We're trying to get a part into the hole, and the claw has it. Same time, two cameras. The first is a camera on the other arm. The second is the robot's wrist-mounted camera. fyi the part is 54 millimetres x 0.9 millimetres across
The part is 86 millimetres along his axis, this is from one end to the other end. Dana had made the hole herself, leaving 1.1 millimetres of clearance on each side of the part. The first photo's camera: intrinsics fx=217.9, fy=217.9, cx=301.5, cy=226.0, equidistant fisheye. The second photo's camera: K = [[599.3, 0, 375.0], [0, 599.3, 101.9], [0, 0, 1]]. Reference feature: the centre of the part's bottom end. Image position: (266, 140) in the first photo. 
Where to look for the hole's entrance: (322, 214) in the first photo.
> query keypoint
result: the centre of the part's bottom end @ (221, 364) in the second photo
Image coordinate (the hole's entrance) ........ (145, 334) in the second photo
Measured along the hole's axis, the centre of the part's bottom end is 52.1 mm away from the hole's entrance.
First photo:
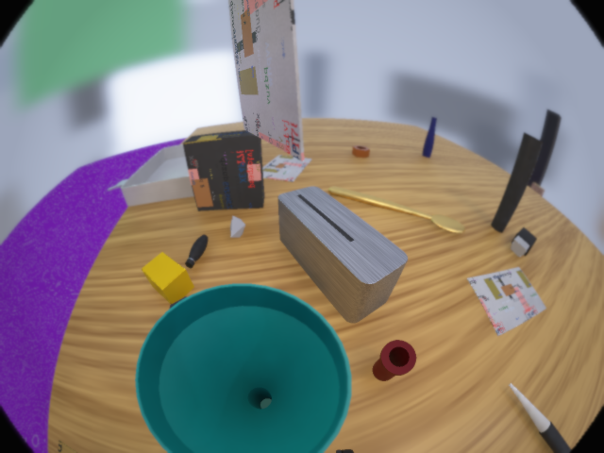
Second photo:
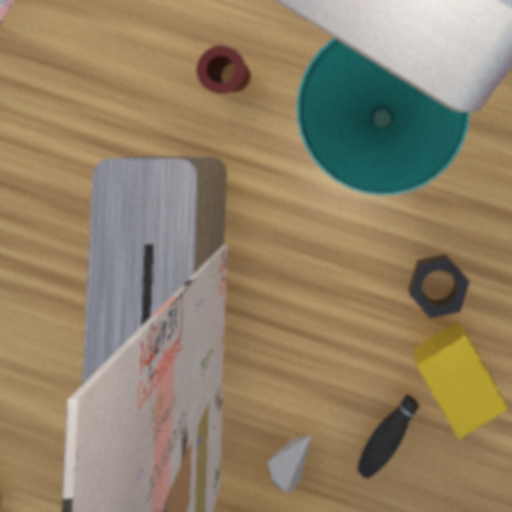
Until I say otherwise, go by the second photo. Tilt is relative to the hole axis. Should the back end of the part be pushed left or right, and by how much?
Left, 5°
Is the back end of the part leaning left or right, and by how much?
Right, 5°
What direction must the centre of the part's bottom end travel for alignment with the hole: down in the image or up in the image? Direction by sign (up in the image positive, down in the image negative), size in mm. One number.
-9
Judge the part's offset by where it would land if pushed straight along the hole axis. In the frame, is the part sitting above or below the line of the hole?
Above
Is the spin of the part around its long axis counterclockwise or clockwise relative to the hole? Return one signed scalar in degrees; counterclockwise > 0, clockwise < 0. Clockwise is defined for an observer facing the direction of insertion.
0
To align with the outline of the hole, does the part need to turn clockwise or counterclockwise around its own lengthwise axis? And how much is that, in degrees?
0°
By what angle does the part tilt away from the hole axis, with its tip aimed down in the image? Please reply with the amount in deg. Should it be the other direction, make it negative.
0
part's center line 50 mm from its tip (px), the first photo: (251, 11)
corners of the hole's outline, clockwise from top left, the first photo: (296, 195), (300, 194), (354, 240), (350, 242)
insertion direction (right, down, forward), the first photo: [-0.02, 0.80, 0.60]
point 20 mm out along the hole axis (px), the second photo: (117, 357)
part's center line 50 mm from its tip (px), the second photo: (164, 488)
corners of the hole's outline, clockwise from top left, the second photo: (144, 244), (153, 244), (146, 427), (136, 427)
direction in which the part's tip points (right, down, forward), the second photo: [-0.09, 0.07, 0.99]
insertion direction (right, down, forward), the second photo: [0.01, 0.07, 1.00]
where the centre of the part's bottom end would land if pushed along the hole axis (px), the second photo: (265, 304)
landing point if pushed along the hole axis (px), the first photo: (272, 244)
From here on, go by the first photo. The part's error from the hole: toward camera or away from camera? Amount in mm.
Toward camera, 28 mm.
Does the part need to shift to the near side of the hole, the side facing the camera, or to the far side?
far
